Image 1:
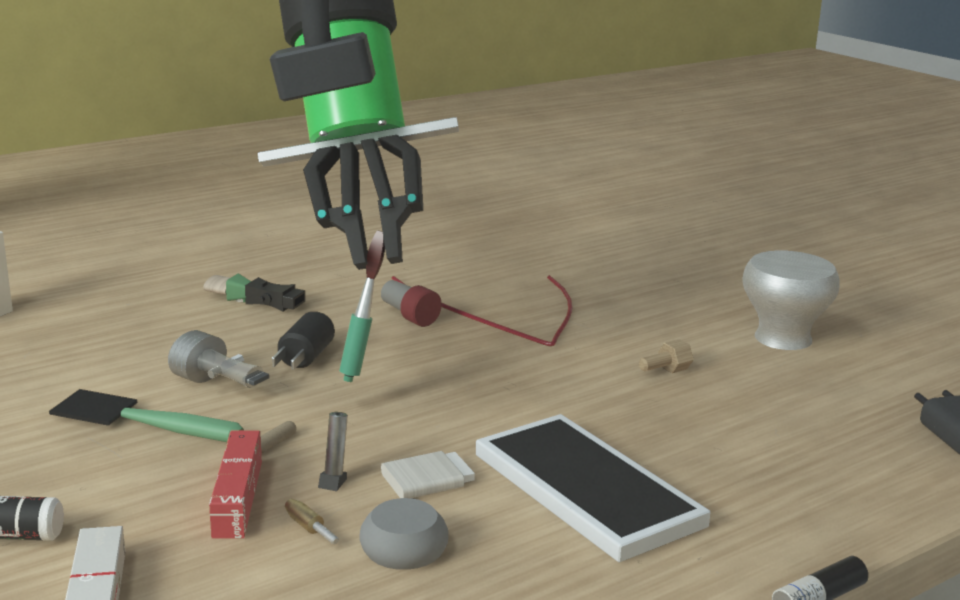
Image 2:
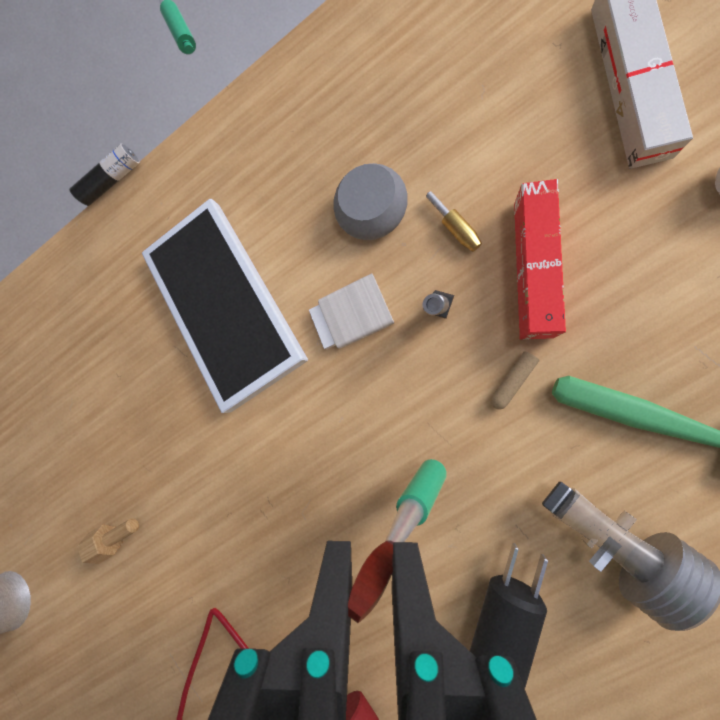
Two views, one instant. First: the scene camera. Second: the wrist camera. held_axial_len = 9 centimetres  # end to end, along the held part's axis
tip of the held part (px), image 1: x=347, y=380
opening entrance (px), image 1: x=338, y=413
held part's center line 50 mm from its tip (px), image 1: x=366, y=298
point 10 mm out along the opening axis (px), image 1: x=340, y=395
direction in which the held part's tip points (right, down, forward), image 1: [-0.23, 0.96, 0.14]
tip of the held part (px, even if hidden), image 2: x=435, y=467
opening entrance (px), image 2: x=433, y=304
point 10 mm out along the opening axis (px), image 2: x=430, y=304
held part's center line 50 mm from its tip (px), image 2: x=402, y=526
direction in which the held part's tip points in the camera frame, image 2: [0.42, -0.14, 0.89]
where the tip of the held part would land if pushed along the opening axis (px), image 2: x=435, y=467
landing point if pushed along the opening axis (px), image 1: x=347, y=381

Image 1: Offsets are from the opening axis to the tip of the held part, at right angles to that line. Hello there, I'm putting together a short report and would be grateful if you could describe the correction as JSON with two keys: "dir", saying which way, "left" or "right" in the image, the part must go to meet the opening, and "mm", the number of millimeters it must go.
{"dir": "left", "mm": 4}

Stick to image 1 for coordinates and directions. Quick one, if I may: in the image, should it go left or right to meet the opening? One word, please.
left

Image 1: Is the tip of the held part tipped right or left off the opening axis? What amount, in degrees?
left, 7°

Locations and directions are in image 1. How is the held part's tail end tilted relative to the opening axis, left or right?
right

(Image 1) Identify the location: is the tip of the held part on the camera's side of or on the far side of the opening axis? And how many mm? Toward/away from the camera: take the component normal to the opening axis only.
far side, 77 mm
